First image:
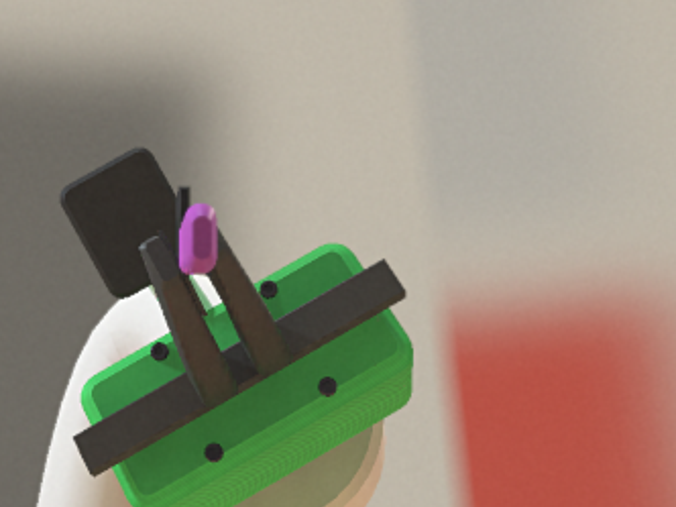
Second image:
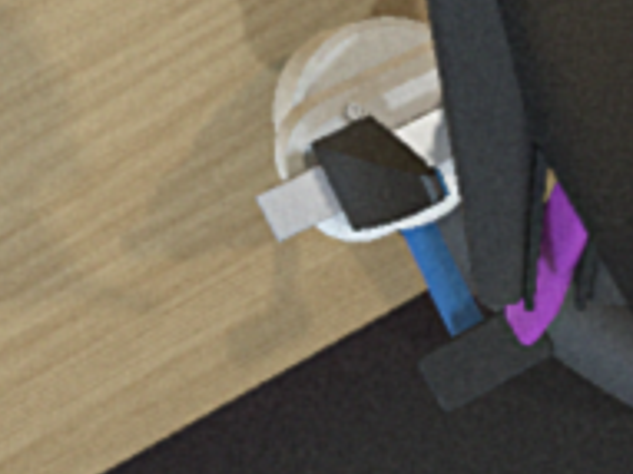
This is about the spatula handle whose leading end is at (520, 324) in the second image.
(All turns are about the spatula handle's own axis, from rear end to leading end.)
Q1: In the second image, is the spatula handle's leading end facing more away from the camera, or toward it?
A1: Away
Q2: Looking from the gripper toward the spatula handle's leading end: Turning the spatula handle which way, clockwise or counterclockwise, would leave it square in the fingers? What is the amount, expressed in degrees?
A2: Clockwise, 30 degrees
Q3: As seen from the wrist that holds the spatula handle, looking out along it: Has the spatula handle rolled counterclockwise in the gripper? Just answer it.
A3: Yes
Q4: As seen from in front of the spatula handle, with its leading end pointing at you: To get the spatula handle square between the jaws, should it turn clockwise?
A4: No
